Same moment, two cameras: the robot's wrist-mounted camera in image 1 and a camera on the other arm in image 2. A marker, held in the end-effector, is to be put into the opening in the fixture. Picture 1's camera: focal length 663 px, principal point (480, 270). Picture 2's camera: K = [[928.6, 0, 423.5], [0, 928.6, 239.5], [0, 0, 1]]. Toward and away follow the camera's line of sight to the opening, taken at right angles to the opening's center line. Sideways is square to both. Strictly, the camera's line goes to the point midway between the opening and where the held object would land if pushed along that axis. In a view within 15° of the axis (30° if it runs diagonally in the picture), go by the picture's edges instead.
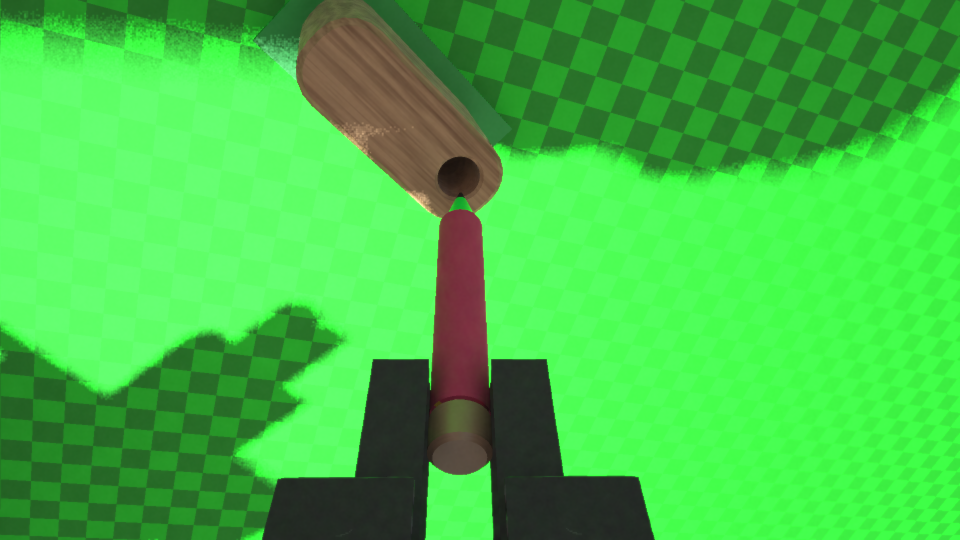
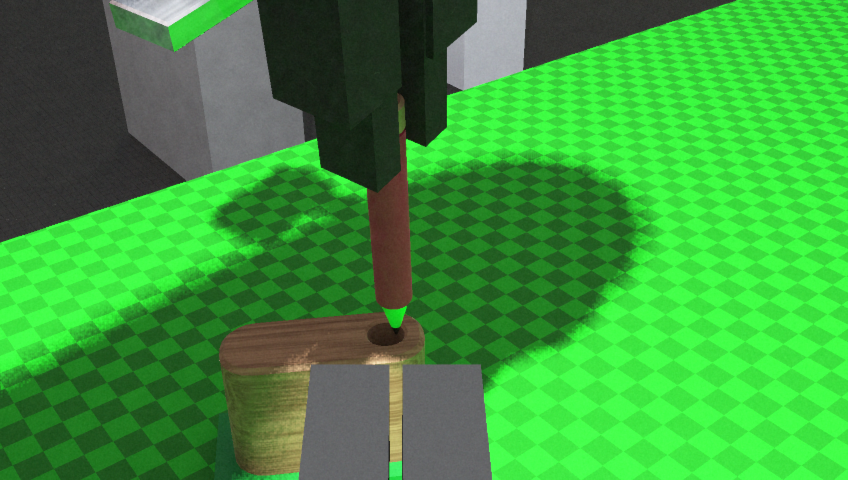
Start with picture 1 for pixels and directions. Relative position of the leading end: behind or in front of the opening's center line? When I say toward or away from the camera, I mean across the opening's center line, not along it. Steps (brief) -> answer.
Picture 1: leading end at (460, 194), opening at (459, 178)
Picture 2: leading end at (396, 332), opening at (385, 332)
Let g be the gap along the axis, d the offset away from picture 1's camera, and s the offset to the right in picture 1
s ≈ -1.7 mm
In picture 1 it looks 4.3 mm out along the axis: 0.4 g + 0.91 d + 0.01 s = 4.3
In picture 2 it looks -0.4 mm out along the axis: 0.79 g - 0.15 d + 0.59 s = -0.4
Solving: g = 1.5 mm, d = 4.1 mm
=> behind

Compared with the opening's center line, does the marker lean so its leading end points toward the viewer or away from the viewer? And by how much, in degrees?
2° toward

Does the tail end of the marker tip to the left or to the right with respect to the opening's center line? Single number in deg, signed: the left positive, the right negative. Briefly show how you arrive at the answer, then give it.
Leading end at (460, 194)
50 mm back along its center line: (460, 300)
If it were straight, that would be at (500, 278)
The difference has a component of 46.2 px to the left
At about 4.34 px/mm, that's 46.2 / 4.34 = 10.6 mm
Its tail end leans asin(10.6 / 50) = 12° that way, so its leading end points to the right
=> 12
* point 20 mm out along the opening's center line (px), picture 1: (472, 205)
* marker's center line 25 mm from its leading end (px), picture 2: (393, 281)
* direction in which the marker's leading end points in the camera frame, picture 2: [0.02, 0.71, 0.70]
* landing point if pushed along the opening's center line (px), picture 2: (396, 336)
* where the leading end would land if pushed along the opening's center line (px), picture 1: (459, 192)
